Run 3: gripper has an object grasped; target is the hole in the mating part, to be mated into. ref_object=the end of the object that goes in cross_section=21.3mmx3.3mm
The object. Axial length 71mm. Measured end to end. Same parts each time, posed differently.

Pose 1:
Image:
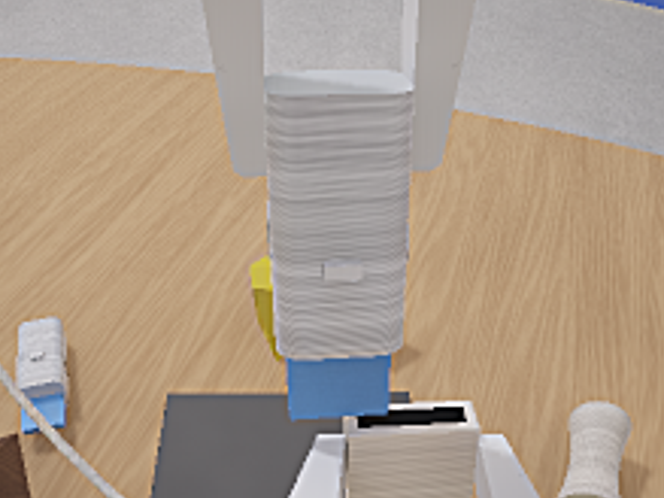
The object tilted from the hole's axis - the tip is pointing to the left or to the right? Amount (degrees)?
0°
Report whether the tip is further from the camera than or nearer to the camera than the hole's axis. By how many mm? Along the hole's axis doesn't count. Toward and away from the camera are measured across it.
2 mm nearer
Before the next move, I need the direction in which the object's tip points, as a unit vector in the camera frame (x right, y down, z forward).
[-0.03, 0.82, 0.57]

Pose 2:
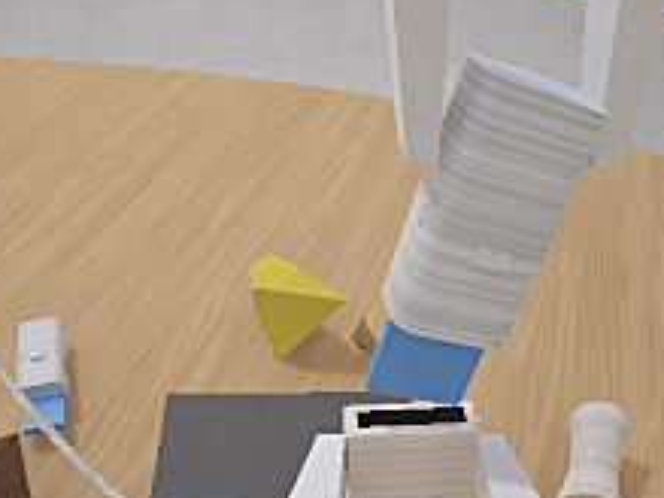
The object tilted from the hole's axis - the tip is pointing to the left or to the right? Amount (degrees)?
16° left
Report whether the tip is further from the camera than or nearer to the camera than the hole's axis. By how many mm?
1 mm further
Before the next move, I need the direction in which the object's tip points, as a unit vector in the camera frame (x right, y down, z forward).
[-0.31, 0.79, 0.53]

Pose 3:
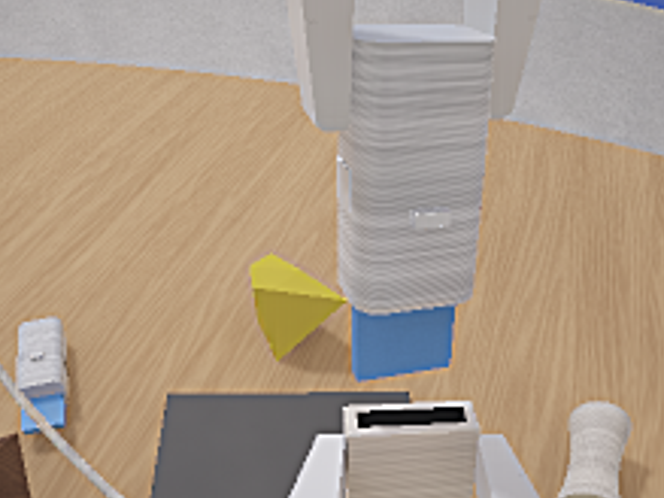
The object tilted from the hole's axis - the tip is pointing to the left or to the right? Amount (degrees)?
0°
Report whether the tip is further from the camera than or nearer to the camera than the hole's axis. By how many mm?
3 mm further
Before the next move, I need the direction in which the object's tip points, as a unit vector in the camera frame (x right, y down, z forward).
[-0.03, 0.82, 0.57]

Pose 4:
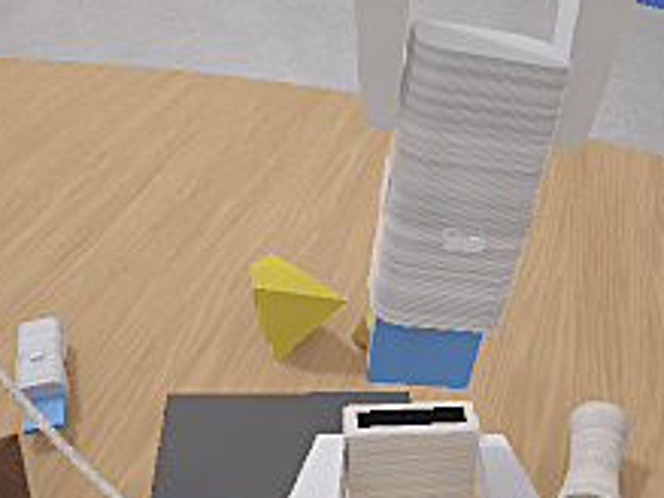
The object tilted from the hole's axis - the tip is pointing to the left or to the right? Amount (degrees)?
7° left
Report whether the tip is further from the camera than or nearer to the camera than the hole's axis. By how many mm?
3 mm nearer
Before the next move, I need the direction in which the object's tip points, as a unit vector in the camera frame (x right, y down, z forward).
[-0.15, 0.77, 0.62]

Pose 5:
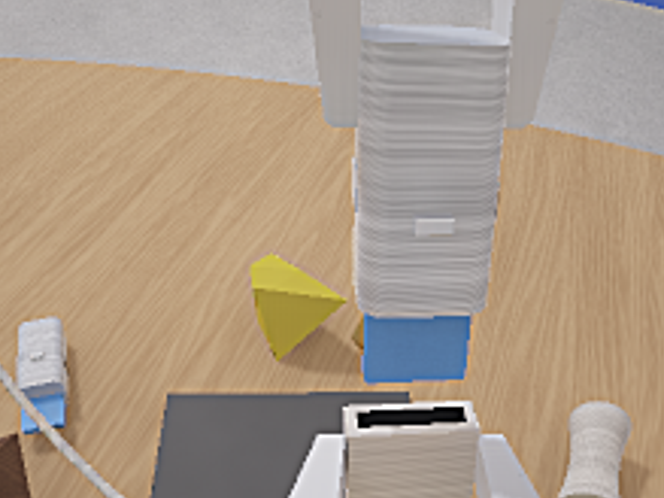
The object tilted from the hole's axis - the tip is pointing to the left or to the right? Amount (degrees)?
0°
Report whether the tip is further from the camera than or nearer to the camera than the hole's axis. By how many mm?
0 mm
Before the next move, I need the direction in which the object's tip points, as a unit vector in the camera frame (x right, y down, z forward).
[-0.03, 0.82, 0.57]

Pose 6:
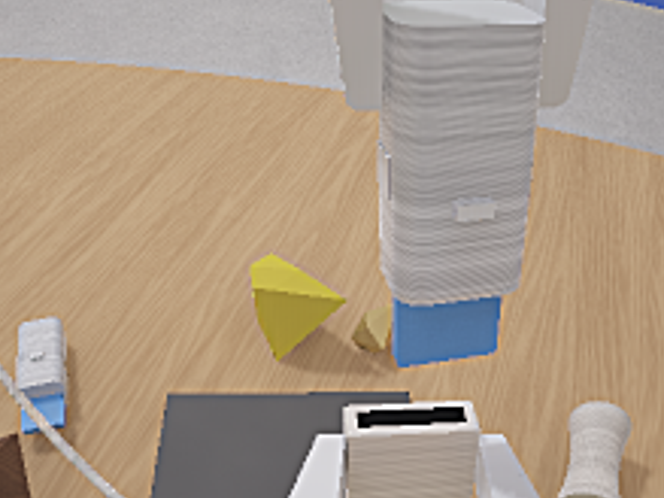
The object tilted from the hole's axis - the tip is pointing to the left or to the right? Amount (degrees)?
1° right
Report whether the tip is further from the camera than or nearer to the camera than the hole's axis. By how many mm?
1 mm further
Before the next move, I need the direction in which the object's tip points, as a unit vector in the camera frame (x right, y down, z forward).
[0.00, 0.77, 0.64]
